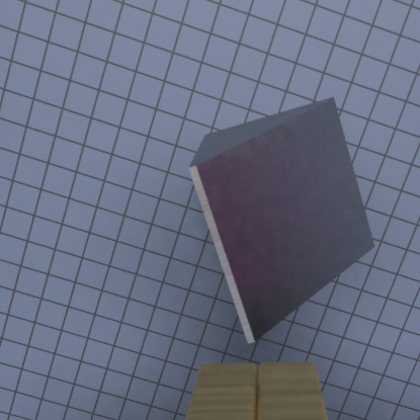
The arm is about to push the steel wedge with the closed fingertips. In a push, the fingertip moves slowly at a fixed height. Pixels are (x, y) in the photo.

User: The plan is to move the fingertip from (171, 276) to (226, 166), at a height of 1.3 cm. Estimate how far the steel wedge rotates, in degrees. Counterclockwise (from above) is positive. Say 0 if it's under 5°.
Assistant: -13
